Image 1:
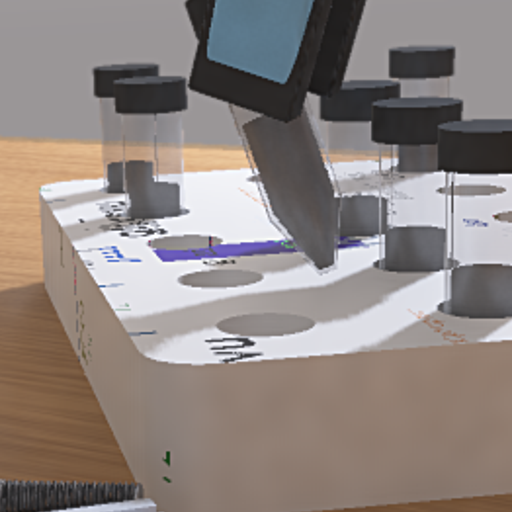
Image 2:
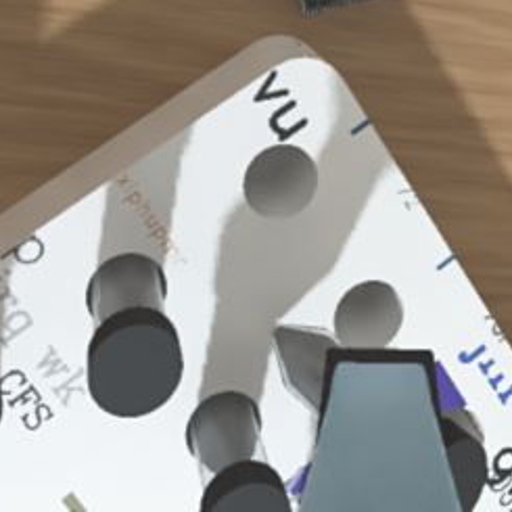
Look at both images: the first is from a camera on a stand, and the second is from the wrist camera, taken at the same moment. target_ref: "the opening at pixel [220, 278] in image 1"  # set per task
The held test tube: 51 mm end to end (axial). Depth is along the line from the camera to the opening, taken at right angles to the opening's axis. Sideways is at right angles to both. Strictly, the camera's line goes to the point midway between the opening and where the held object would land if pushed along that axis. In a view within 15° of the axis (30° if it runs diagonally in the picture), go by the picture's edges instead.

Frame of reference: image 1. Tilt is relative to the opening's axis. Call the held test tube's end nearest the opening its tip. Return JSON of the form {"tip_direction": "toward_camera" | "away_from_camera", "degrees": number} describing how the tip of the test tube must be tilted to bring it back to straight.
{"tip_direction": "away_from_camera", "degrees": 12}
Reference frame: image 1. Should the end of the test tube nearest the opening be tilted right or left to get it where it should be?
left
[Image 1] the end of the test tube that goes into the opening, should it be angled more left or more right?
left
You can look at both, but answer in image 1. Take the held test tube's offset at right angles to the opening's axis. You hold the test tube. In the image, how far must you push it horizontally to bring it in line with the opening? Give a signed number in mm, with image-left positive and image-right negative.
+19 mm
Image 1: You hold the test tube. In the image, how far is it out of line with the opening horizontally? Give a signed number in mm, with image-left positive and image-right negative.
-19 mm
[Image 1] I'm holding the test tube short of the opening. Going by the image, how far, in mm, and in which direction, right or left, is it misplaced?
19 mm, right
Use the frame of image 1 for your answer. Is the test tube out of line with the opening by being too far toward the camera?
Yes
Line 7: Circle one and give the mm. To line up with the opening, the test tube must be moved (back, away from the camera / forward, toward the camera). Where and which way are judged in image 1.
Back, away from the camera, 7 mm
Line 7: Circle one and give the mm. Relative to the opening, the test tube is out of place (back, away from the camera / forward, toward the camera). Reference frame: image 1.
Forward, toward the camera, 7 mm
